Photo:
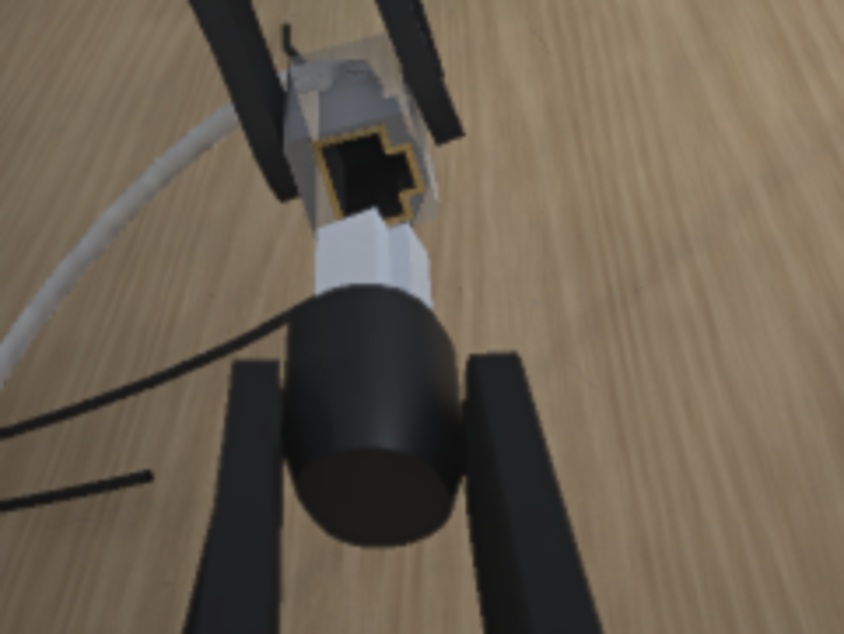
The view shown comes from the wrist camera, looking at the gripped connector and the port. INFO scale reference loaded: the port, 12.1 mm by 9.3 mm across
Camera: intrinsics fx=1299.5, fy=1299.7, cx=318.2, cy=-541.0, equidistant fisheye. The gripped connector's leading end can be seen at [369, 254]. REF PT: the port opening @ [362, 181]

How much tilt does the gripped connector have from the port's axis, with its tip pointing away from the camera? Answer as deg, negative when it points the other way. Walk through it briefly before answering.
If it were straight, the gripped connector would be seen about 34° from end-on
It's seen about 38° from end-on
Its back end leans 38 - 34 = 4° away from the camera, so its tip points towards the camera
So: -4

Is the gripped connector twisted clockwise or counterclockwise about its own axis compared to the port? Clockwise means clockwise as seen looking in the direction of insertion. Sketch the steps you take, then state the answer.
Across its tip, its midline runs from [331, 268] to [408, 240]
Matched to the port, that would run from [329, 263] to [410, 246]
So it's rolled about 10° counterclockwise
So: counterclockwise

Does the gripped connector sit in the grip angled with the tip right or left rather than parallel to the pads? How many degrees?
2° right

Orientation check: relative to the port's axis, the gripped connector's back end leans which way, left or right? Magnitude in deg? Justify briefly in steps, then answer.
Tip at [369, 254]
30 mm back along its center line: [373, 453]
If it were straight, that would be at [383, 433]
The difference has a component of 11.2 px left
At about 11.79 px/mm, that's 11.2 / 11.79 = 0.9 mm
Its back end leans asin(0.9 / 30) = 2° that way, so its tip points right
So: 2° left
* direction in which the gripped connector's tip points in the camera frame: [0.02, -0.06, 1.00]
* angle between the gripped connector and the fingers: 5°

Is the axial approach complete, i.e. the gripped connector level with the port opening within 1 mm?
no
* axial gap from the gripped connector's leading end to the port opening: 16.4 mm
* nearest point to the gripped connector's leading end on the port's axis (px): [368, 255]
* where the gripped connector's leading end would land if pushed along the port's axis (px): [364, 180]
